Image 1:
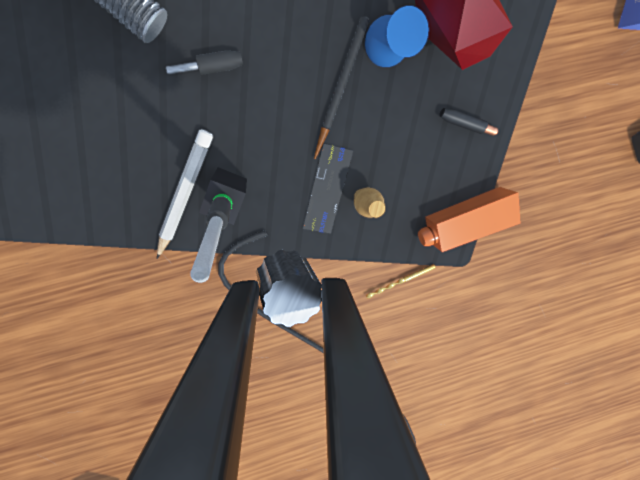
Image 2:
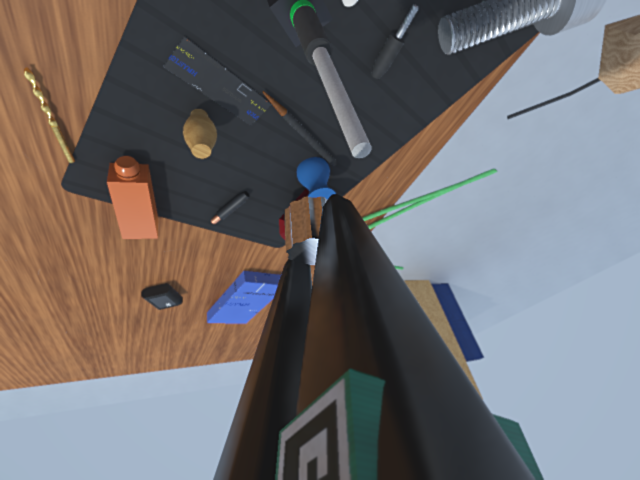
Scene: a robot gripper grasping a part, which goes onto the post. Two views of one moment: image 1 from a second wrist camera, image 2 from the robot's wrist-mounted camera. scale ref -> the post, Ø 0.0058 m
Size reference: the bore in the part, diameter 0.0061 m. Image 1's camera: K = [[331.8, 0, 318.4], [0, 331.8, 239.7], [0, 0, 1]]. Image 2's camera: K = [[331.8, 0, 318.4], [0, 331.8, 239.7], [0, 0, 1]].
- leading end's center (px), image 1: (283, 274)
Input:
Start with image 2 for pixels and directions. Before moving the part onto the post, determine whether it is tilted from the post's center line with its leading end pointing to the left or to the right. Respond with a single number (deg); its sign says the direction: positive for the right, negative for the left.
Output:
9
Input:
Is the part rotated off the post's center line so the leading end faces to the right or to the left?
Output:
right
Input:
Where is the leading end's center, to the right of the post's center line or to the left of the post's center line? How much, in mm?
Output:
left, 20.8 mm
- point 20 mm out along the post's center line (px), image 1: (188, 312)
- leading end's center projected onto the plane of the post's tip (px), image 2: (310, 208)
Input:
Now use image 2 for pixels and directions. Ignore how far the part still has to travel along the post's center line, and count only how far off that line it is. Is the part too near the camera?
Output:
No
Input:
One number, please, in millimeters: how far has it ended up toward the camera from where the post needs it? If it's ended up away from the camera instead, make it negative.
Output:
-16.2 mm
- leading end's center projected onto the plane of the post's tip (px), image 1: (282, 272)
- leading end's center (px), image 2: (311, 212)
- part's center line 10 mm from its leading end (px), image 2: (314, 238)
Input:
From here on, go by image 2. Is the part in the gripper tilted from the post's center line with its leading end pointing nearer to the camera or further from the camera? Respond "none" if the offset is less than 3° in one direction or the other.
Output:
none
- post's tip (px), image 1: (199, 276)
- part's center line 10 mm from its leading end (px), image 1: (290, 291)
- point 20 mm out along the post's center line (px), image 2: (386, 207)
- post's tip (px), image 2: (363, 153)
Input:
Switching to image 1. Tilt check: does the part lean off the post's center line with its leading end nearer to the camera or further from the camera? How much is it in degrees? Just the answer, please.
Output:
nearer, 3°
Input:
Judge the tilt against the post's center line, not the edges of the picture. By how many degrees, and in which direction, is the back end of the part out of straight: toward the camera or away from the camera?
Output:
3°, away from the camera
